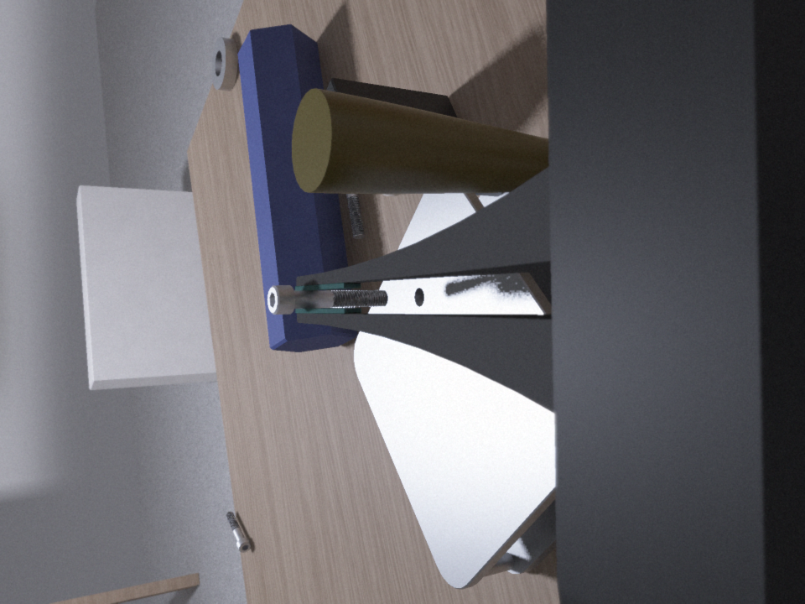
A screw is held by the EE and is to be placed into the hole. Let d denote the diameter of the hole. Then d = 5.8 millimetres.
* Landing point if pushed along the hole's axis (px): (421,297)

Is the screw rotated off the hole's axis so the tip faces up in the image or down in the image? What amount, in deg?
0 degrees

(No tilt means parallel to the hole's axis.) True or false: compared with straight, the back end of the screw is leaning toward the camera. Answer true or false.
true

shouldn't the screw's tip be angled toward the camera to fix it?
yes

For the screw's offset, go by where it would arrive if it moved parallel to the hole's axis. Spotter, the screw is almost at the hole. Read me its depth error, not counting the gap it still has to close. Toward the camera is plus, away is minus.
+1.3 mm

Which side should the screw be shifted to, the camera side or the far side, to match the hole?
The far side, 1.3 mm.
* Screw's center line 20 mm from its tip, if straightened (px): (320,299)
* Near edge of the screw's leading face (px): (388,298)
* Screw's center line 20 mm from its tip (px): (321,299)
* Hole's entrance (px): (419,297)

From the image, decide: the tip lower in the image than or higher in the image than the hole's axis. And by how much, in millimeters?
0.1 mm lower

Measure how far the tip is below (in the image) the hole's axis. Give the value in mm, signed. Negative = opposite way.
0.1
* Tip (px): (384,298)
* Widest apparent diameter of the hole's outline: 19 px
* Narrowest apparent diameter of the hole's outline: 10 px
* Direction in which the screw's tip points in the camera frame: [0.85, -0.02, 0.53]
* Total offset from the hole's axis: 1.4 mm
